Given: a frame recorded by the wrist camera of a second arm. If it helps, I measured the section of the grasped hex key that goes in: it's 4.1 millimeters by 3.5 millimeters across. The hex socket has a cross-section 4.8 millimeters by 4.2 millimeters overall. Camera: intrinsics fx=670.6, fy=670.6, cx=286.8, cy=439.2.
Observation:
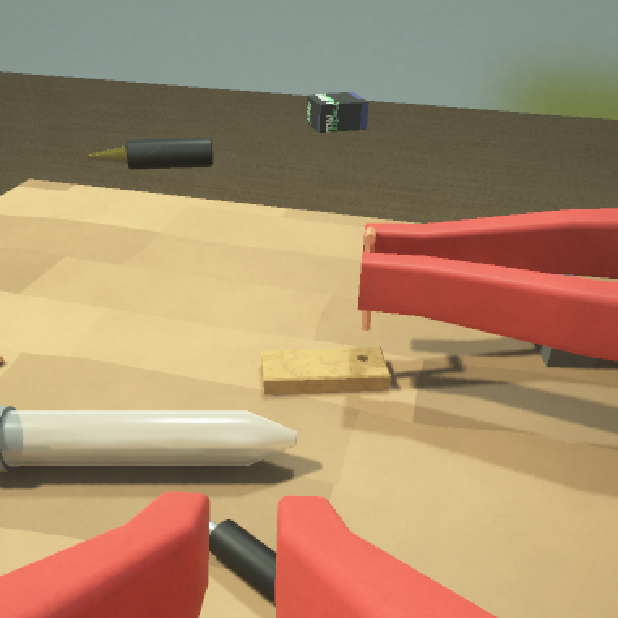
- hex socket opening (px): (363, 357)
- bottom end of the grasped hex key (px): (366, 329)
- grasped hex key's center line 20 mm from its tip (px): (368, 276)
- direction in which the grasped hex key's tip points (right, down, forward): [0.01, 0.88, 0.47]
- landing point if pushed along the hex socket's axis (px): (363, 358)

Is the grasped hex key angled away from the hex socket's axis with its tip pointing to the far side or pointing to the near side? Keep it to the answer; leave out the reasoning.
near side

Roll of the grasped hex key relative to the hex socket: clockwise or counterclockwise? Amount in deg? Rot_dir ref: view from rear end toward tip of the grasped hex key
Can't tell exactly from this view: somewhere between 35 degrees clockwise and 32 degrees counterclockwise. A closer look or another angle would help.

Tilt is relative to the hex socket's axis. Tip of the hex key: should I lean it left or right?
Left.

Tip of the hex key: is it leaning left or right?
Right.
